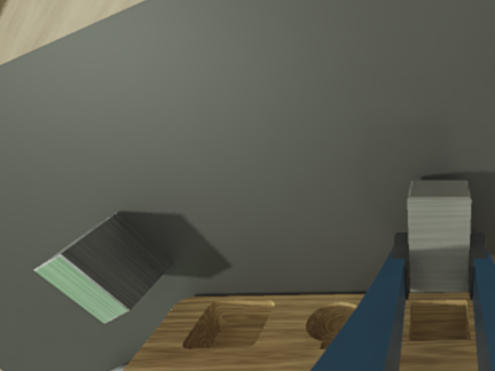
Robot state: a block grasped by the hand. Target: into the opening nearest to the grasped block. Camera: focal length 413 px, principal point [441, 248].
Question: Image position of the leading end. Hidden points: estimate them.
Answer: [439, 279]
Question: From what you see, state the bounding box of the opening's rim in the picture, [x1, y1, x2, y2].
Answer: [408, 299, 471, 341]
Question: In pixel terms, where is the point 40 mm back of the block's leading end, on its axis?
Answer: [439, 203]
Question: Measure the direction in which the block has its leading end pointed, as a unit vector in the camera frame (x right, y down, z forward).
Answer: [0.00, 0.90, 0.43]
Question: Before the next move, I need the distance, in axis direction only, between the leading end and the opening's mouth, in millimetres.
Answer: 25.6 mm
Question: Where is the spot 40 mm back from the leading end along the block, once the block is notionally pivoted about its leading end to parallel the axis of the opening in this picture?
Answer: [439, 207]
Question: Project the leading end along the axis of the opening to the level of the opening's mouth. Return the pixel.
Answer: [439, 317]
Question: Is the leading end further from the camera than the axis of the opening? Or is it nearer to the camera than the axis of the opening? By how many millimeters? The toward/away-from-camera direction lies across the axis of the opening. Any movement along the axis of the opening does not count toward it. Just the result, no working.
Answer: Further, 1.3 mm
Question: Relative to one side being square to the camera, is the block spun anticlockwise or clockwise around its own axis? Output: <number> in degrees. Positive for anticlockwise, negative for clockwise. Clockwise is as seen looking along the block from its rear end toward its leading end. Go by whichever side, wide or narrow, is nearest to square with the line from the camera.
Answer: 0
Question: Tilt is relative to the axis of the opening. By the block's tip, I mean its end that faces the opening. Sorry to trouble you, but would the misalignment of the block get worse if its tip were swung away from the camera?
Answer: No
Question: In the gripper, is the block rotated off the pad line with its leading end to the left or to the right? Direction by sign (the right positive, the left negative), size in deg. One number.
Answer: 0
